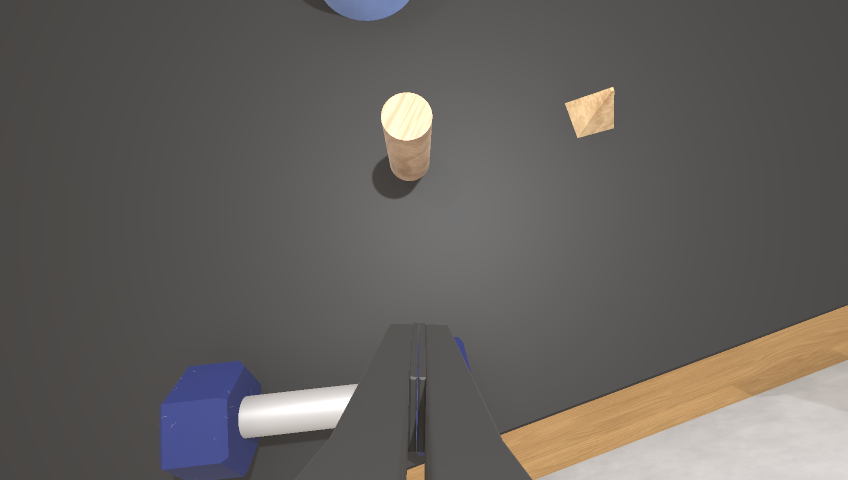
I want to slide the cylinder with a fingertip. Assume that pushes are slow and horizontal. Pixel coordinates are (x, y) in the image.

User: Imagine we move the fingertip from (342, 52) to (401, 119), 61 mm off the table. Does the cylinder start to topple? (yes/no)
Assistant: yes
